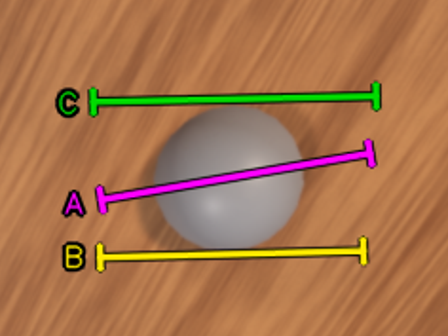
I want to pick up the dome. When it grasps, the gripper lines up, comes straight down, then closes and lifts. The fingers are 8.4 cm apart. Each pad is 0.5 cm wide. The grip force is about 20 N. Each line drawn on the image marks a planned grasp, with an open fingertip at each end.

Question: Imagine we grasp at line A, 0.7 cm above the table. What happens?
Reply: It's held firmly, and lifts cleanly.
